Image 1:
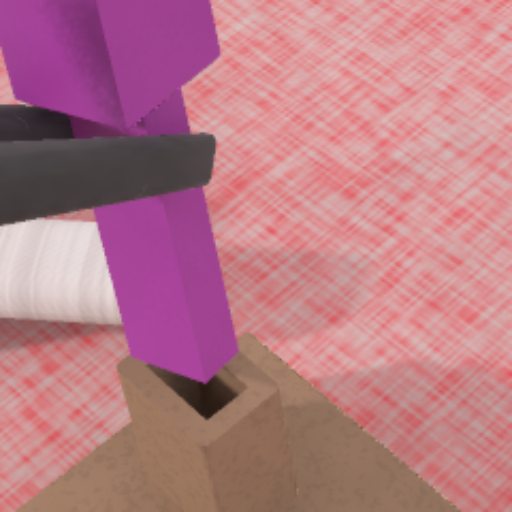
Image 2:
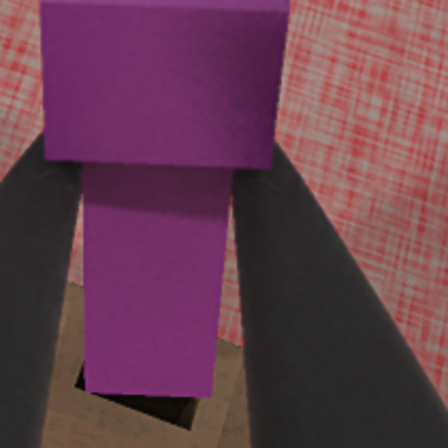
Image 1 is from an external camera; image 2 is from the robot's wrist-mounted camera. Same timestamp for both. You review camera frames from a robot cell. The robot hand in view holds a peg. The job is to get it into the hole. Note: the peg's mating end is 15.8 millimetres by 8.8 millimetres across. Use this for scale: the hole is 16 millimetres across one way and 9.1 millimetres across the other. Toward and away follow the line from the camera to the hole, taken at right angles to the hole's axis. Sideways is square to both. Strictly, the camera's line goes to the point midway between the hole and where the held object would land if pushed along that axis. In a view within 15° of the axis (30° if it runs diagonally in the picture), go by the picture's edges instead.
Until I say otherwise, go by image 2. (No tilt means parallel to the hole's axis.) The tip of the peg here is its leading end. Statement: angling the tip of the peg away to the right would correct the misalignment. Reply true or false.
false
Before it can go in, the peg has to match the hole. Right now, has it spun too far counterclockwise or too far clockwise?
counterclockwise
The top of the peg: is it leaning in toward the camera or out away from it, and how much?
Out away from the camera, 5 degrees
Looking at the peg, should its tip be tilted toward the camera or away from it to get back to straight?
away
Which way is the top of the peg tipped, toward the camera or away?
away
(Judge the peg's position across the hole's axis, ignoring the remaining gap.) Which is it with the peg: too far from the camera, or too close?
Too close to the camera, 1 mm.
